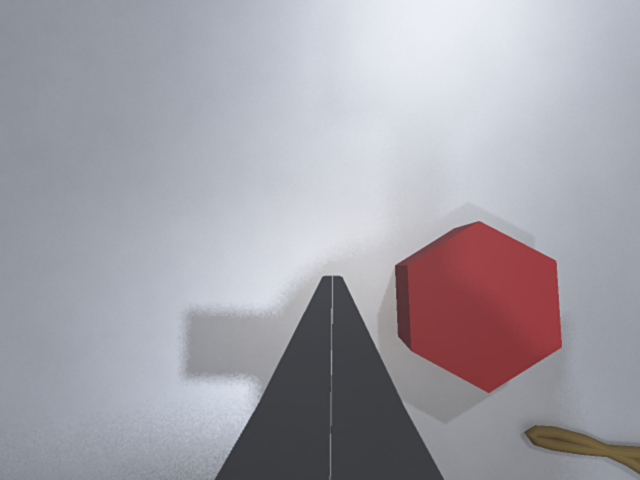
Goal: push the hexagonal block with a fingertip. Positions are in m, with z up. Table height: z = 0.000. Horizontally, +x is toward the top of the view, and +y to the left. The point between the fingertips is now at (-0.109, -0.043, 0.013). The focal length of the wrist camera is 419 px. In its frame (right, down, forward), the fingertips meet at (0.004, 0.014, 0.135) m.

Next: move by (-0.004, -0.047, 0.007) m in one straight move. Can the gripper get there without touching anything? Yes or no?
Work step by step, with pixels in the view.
Path of the gripper's tip: (332, 282) to (486, 296)
Height above the table: 0.013 m to 0.019 m
After 0.018 m, a finger hits the hexagonal block at (411, 322).
Answer: No
